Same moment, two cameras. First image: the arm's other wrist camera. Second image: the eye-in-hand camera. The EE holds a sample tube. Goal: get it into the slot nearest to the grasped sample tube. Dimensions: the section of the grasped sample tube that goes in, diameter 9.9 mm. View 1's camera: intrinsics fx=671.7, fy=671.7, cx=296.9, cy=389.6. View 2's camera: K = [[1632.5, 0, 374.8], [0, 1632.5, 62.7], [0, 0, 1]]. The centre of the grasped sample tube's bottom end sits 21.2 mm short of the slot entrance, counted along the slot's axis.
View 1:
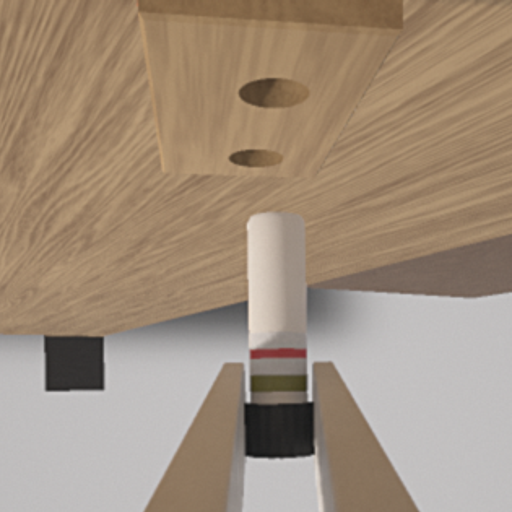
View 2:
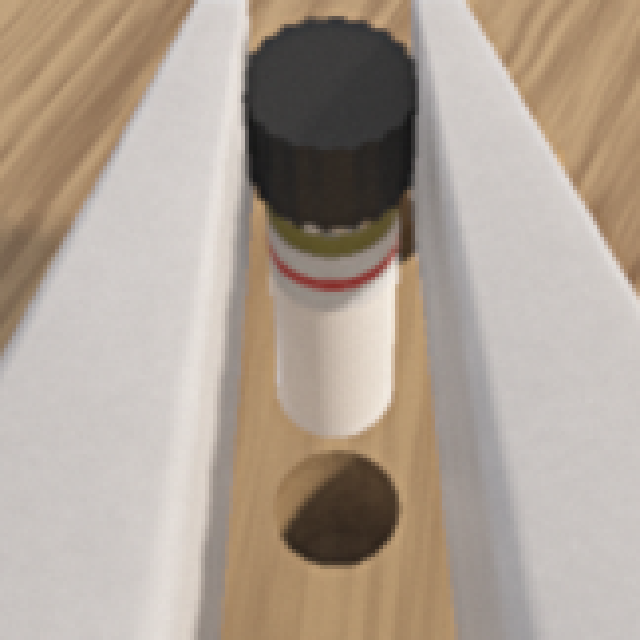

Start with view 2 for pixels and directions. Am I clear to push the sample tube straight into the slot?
Yes. It's lined up and straight, so guide it straight in.
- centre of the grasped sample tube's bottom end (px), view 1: (276, 218)
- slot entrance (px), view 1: (274, 94)
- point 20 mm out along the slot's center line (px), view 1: (276, 211)
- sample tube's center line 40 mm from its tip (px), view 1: (279, 450)
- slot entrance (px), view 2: (337, 507)
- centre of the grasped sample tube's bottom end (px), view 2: (335, 391)
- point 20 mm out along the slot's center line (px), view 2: (335, 400)
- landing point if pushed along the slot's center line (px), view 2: (337, 505)
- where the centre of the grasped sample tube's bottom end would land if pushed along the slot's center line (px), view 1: (274, 94)
